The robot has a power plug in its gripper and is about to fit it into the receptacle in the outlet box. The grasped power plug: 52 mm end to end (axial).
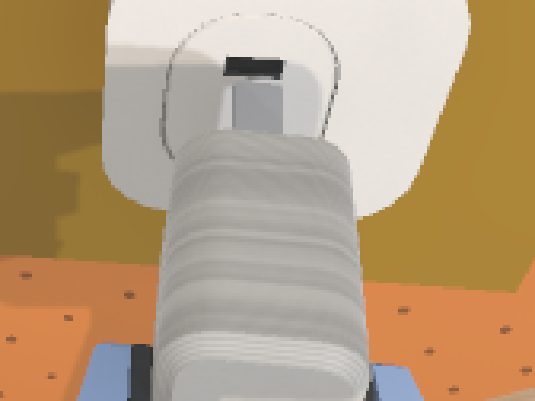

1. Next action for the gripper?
Tilt the power plug's back end 2° right, pivoting on its tip. Then slide it straight in.

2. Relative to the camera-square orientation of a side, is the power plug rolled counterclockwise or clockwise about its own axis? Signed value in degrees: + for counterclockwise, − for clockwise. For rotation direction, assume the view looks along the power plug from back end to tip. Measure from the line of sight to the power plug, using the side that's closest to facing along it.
-9
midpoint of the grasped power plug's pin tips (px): [249, 123]
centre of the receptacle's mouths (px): [246, 106]
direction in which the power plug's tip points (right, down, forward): [0.13, -0.75, 0.64]
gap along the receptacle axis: 4 mm
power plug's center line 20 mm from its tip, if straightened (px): [255, 225]
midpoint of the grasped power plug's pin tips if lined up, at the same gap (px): [247, 124]
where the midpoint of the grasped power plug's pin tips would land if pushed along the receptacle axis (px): [248, 105]
